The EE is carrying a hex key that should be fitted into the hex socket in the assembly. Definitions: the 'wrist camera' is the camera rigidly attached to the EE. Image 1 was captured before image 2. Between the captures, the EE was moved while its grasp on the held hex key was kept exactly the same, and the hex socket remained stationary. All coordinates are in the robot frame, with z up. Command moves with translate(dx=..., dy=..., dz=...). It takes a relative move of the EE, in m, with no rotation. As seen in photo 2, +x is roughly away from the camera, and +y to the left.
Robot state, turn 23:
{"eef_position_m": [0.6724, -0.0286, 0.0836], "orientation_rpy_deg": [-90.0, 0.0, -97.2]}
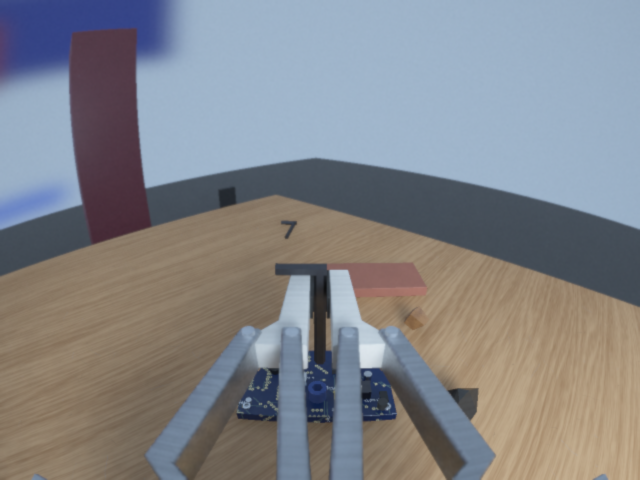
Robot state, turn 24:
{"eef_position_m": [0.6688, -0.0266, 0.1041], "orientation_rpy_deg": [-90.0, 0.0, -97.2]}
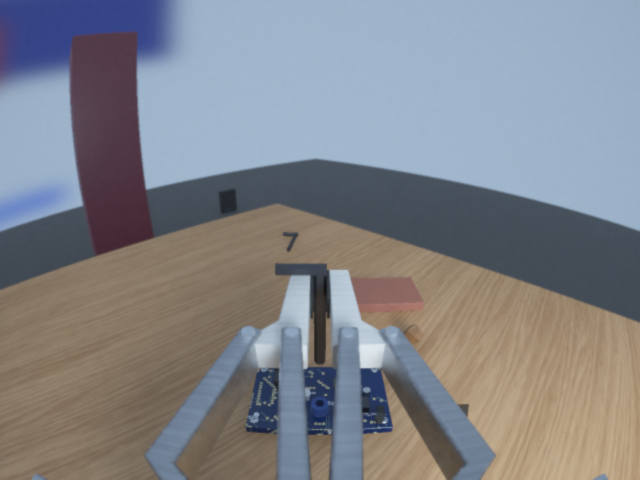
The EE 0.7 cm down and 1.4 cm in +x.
translate(dx=0.0140, dy=0.0000, dz=-0.0070)

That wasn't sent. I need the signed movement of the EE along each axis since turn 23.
[-0.0036, 0.0020, 0.0205]

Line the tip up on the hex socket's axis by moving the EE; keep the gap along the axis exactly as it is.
translate(dx=0.0000, dy=0.0000, dz=0.0000)
